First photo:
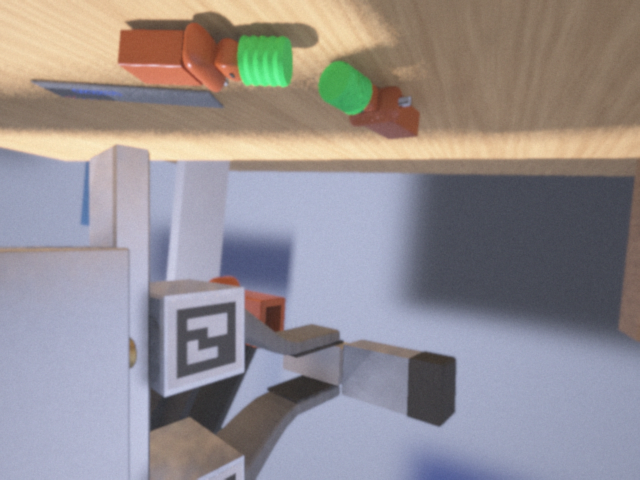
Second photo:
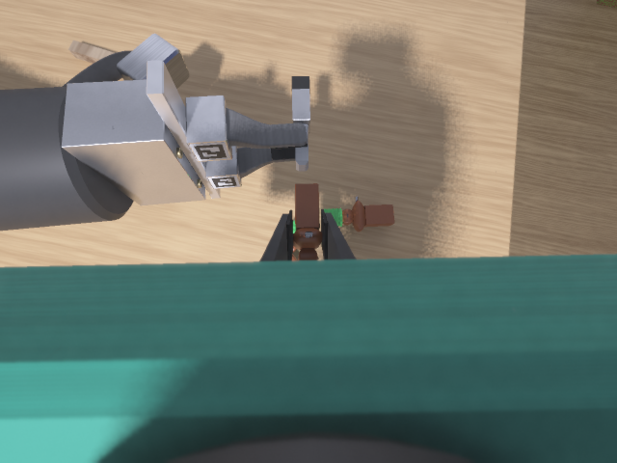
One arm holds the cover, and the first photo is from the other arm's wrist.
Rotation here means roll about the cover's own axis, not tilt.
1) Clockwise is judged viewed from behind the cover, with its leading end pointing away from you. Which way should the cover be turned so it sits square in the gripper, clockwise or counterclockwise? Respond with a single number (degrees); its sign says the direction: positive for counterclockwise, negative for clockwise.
3
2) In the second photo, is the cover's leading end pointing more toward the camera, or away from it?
Away
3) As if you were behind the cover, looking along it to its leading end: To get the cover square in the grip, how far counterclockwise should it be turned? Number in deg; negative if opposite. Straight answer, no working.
3
